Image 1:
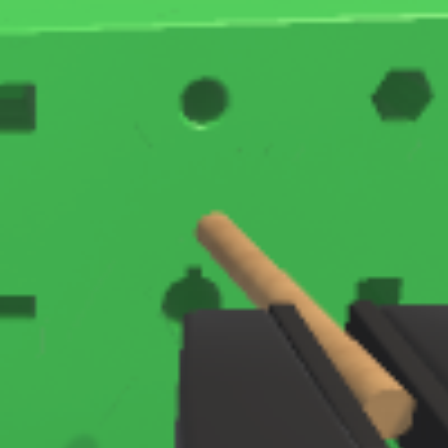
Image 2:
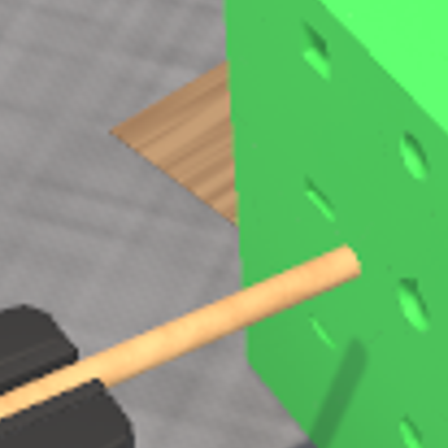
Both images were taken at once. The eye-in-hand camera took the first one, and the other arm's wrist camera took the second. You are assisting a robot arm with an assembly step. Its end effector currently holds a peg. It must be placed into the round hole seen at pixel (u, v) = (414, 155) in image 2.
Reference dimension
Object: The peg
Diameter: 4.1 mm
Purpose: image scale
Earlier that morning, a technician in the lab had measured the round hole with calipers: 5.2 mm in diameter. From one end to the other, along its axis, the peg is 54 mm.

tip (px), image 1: (213, 230)
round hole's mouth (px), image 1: (204, 103)
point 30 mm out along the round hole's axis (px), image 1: (261, 173)
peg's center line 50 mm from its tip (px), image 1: (370, 394)
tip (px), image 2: (350, 262)
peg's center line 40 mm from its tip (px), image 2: (49, 394)
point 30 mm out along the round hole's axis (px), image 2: (183, 252)
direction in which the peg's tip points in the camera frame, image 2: [0.78, -0.40, 0.48]
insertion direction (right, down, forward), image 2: [0.82, -0.40, 0.41]
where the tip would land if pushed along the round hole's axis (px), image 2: (414, 234)
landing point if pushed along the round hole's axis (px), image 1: (199, 207)

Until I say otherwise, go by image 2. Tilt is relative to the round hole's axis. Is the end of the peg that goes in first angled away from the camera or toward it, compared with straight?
away

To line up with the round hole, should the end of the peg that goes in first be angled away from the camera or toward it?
toward

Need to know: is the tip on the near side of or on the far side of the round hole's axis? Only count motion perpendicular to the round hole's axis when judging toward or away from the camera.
far side

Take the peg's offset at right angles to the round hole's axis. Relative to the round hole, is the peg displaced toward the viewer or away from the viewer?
Away from the viewer

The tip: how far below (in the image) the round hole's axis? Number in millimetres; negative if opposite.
8

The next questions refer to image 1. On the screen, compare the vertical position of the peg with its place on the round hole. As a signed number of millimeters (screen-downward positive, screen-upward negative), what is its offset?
+12 mm

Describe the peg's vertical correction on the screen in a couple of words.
Move it up
